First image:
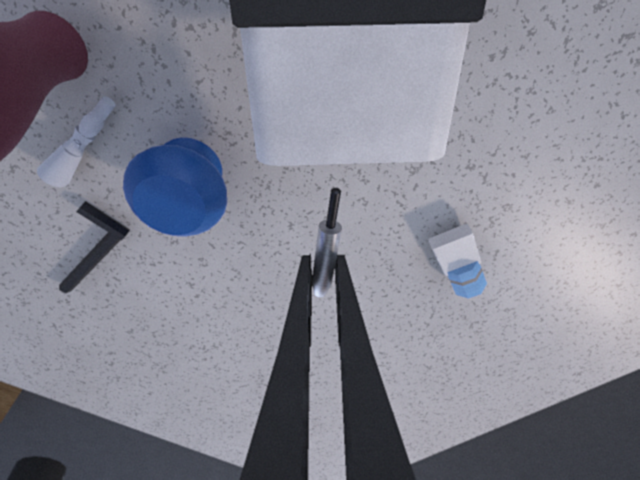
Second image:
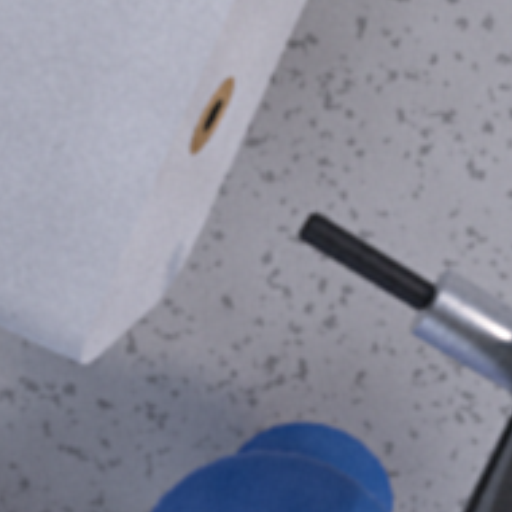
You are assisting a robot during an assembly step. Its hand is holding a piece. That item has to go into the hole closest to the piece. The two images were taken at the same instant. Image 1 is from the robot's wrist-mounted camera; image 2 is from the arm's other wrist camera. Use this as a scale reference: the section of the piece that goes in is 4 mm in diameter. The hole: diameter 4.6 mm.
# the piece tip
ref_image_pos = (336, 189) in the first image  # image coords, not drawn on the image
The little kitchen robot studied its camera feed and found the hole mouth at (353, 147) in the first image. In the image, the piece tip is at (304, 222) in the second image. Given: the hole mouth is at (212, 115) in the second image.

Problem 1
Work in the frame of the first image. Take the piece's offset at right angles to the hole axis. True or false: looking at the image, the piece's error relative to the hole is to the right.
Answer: False

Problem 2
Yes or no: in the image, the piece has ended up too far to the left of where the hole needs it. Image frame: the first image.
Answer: Yes

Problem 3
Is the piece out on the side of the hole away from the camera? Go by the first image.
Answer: No

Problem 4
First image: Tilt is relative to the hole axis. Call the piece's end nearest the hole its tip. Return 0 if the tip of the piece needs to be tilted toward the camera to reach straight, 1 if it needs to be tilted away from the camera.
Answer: 1

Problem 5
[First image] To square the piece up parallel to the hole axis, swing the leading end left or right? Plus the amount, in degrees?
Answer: Left, 7°

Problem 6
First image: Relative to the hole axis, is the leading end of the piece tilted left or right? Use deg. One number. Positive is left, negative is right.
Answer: -7
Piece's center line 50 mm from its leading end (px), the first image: (321, 280)
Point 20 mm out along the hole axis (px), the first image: (351, 197)
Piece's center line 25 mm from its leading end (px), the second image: (476, 328)
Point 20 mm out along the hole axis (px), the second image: (364, 193)
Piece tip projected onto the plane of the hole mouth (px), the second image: (186, 163)
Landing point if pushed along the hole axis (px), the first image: (336, 150)

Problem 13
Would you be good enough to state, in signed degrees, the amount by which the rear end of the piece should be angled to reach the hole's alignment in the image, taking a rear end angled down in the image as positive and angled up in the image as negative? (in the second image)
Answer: -5°
